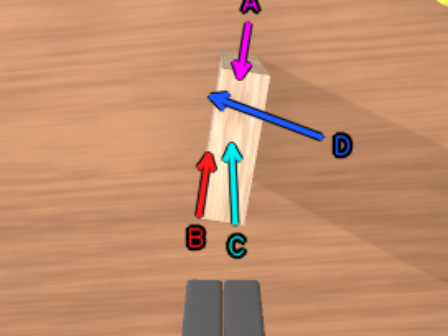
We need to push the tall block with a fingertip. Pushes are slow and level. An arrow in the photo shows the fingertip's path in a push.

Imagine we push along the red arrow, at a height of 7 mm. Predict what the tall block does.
It slides along with almost no turn.
